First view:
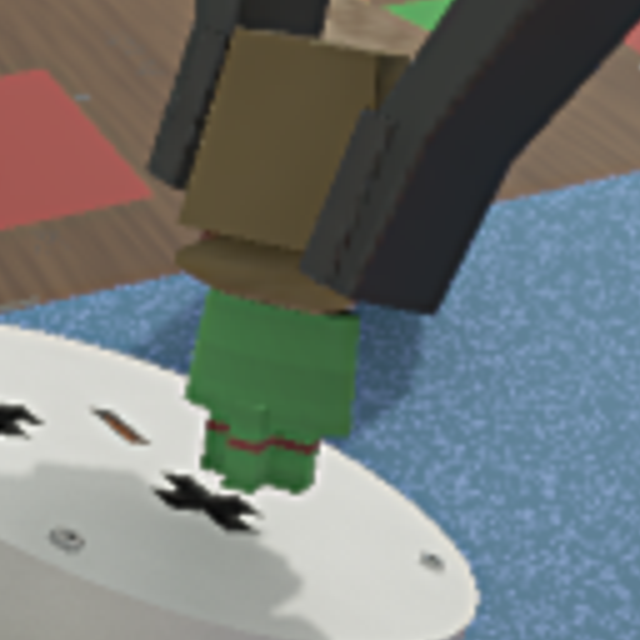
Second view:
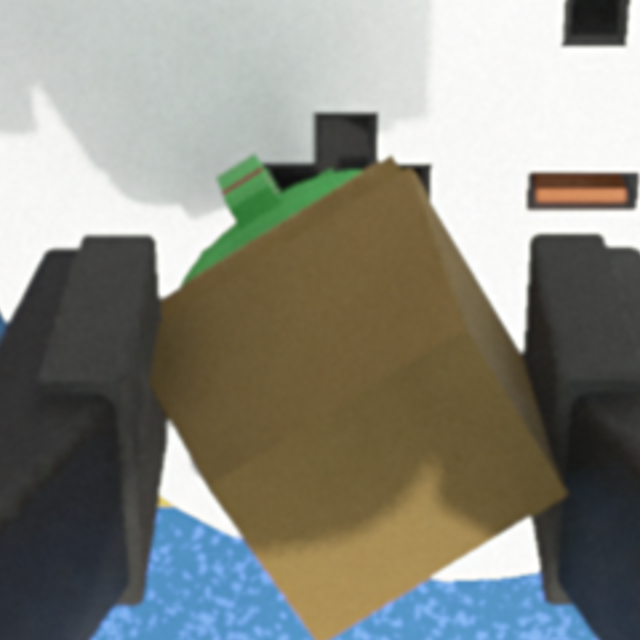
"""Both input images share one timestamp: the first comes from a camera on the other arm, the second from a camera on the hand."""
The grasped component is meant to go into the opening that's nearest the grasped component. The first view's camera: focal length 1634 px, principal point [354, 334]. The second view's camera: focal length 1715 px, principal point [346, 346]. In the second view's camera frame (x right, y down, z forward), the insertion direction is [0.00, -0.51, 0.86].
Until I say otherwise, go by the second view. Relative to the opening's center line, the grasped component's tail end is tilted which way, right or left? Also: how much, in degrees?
Right, 9°
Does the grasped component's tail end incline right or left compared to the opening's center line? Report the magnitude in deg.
Right, 9°
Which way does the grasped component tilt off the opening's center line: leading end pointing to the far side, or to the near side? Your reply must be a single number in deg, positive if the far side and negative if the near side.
10
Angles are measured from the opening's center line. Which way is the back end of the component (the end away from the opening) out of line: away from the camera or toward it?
Toward it
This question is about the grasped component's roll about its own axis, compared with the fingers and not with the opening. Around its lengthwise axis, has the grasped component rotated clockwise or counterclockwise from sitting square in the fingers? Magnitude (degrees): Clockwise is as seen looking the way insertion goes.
Counterclockwise, 31°
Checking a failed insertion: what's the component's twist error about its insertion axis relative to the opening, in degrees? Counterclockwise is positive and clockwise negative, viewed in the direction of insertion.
30°
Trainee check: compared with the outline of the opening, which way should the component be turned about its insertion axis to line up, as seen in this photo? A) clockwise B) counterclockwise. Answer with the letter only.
A
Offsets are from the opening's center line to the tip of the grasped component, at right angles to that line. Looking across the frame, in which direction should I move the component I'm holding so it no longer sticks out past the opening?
To the right.
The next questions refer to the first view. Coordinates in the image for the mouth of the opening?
[207, 502]
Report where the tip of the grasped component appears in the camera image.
[256, 479]
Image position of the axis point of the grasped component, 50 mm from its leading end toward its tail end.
[308, 143]
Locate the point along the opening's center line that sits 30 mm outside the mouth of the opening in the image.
[281, 323]
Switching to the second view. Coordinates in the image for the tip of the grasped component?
[275, 227]
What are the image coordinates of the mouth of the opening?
[346, 191]
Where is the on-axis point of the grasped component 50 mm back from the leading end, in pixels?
[356, 412]
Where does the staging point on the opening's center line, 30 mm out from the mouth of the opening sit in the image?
[346, 330]
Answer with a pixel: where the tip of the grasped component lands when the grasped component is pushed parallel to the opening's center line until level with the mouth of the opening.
[278, 194]
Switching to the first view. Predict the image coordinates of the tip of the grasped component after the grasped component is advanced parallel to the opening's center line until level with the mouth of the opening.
[236, 526]
